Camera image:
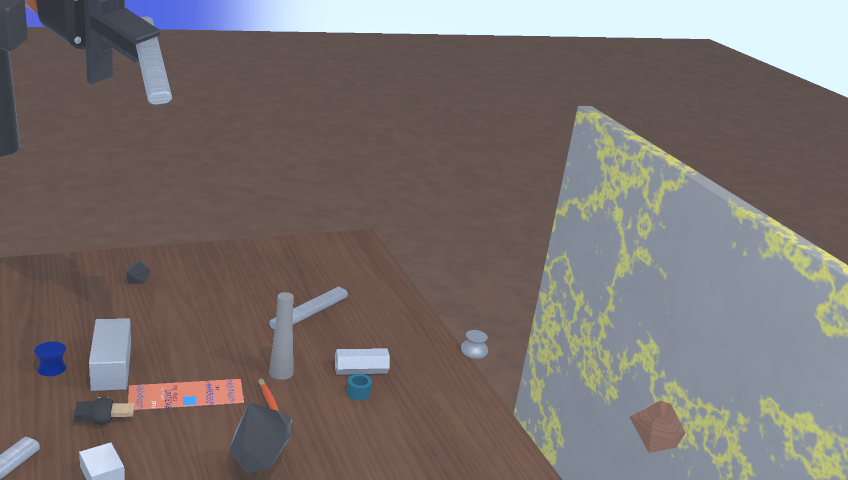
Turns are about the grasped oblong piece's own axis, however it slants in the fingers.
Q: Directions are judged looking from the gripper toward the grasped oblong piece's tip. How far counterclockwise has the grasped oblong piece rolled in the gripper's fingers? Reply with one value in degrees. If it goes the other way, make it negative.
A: -7.9

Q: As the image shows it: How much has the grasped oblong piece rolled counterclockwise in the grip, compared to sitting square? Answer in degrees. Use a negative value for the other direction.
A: 7.9

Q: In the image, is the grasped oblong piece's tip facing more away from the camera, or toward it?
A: toward

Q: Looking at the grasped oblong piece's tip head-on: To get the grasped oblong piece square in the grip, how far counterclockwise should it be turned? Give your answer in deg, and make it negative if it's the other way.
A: -7.9
